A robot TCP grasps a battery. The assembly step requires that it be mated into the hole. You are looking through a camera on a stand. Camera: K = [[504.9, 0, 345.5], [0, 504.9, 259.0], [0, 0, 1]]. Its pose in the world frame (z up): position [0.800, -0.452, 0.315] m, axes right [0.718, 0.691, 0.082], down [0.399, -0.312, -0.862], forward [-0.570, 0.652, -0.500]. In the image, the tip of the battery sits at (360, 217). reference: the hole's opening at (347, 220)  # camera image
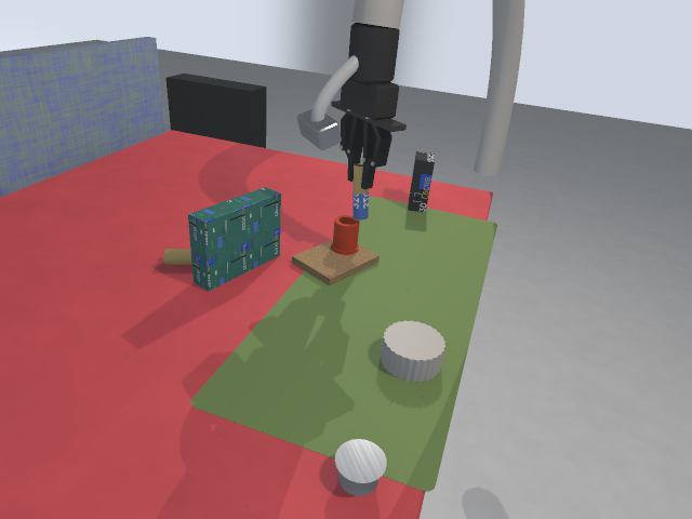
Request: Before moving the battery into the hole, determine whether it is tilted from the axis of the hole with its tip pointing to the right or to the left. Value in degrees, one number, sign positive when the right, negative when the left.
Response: +4.9

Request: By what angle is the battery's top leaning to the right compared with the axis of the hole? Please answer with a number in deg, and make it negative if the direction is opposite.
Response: -4.9

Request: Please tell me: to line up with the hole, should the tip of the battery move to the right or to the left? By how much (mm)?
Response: left, 16 mm

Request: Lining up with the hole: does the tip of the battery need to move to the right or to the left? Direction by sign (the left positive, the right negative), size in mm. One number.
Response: +16

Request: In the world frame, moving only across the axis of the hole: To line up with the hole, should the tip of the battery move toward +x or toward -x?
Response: -x

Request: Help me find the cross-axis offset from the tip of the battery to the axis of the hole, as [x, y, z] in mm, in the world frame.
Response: [-11.9, -10.4, 0.0]

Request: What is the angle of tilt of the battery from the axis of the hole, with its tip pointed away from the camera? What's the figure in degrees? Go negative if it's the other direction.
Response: -6.3
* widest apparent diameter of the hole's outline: 17 px
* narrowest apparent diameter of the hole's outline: 7 px
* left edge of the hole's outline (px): (338, 219)
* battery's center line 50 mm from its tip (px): (361, 177)
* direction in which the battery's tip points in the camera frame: [0.00, 0.92, 0.40]
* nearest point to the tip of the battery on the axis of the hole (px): (347, 216)
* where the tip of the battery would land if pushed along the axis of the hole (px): (360, 221)
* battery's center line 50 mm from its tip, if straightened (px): (364, 178)
